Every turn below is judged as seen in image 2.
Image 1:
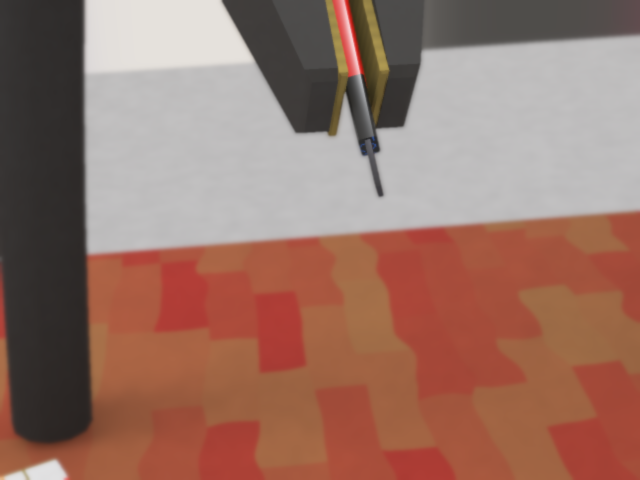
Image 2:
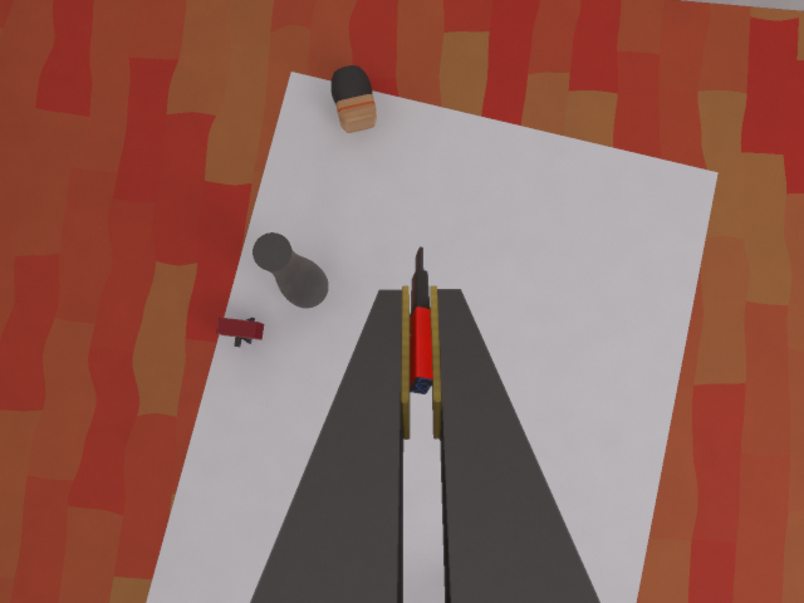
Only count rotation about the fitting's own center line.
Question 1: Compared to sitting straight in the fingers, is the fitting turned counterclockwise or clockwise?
clockwise

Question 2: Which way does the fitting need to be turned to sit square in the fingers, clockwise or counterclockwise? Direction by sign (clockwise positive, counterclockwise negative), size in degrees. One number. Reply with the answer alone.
-17.9

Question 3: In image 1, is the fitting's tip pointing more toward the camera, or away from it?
toward
